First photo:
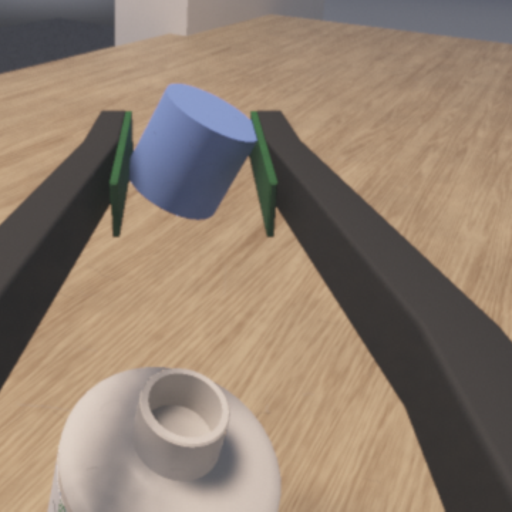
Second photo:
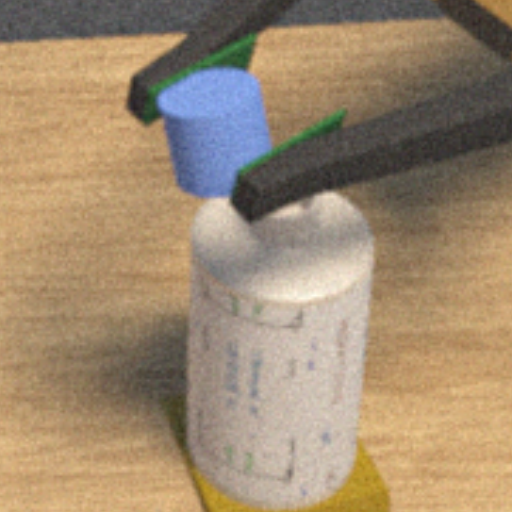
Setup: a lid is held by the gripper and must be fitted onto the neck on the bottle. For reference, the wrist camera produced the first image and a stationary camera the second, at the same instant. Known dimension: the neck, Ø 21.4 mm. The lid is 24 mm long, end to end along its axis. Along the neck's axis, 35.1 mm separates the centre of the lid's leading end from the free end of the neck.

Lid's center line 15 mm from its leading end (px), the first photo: (196, 141)
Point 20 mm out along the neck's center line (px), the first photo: (203, 336)
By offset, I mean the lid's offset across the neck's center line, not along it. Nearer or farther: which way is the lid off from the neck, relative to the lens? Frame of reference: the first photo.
Farther
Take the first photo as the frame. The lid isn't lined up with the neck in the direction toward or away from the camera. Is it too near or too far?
Too far
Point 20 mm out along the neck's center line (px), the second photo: (286, 141)
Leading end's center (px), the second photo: (224, 172)
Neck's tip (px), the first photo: (185, 403)
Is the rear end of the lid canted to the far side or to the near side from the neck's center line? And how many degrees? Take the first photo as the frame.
Far side, 3 degrees
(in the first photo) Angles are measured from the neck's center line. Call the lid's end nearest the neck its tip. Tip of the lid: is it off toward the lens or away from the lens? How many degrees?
Toward the lens, 3°
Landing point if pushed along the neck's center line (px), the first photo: (147, 294)
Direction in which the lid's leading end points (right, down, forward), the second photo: [0.23, 0.91, 0.35]
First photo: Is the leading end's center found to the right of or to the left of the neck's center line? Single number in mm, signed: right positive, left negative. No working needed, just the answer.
-16
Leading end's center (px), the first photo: (171, 187)
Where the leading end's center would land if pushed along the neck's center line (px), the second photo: (222, 269)
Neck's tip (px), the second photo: (283, 195)
